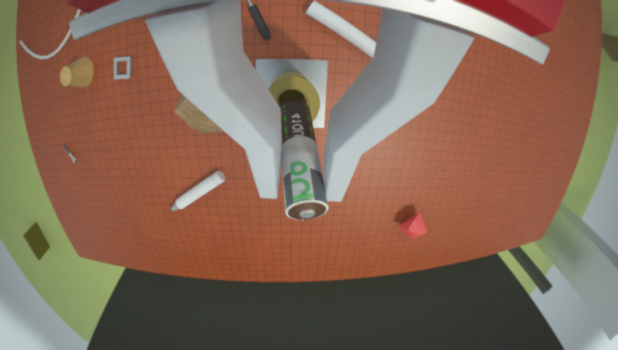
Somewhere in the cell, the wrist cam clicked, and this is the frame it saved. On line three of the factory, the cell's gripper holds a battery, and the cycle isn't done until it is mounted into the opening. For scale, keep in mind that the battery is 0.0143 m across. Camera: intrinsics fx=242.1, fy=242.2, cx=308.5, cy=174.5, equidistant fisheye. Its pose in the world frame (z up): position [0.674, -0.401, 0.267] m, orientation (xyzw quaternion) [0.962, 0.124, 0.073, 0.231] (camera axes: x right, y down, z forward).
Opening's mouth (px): [291, 104]
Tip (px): [294, 112]
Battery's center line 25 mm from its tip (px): [299, 153]
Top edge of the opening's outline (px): [291, 89]
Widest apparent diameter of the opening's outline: 30 px
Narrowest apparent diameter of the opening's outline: 29 px
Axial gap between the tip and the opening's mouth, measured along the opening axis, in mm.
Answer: Hard to tell when looking along the axis: probably 10 to 24 mm. A look from the side would help.
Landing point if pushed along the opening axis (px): [293, 103]
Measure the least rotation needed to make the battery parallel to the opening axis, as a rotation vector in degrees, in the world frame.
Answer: [-26, -10, 0]
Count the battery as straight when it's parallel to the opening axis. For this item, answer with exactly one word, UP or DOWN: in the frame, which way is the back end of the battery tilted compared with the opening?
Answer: DOWN
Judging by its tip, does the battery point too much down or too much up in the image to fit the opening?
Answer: up
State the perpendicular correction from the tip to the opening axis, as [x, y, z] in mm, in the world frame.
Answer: [-0.8, -0.5, 0.0]
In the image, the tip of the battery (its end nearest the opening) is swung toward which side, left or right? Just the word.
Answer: left
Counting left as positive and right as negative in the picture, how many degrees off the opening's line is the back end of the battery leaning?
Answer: -2.6°
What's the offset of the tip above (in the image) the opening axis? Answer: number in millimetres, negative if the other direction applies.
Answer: 0.3
